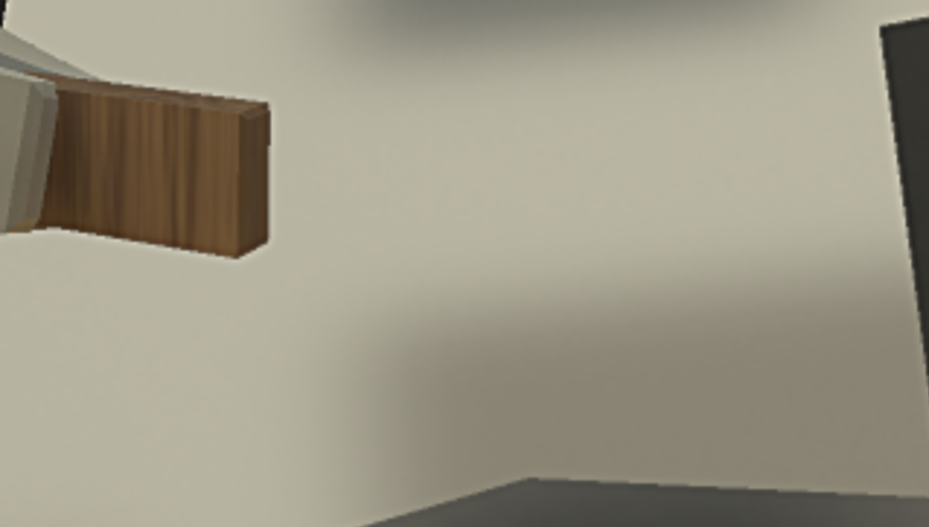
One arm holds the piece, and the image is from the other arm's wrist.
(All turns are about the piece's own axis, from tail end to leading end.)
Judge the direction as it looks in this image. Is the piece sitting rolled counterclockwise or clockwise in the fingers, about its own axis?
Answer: counterclockwise

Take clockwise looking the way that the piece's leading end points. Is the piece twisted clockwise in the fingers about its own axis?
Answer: yes

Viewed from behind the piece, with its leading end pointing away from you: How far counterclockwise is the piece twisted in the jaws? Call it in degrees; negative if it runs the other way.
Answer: -14.7

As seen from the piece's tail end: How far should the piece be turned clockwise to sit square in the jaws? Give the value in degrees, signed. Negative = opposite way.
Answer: -14.7
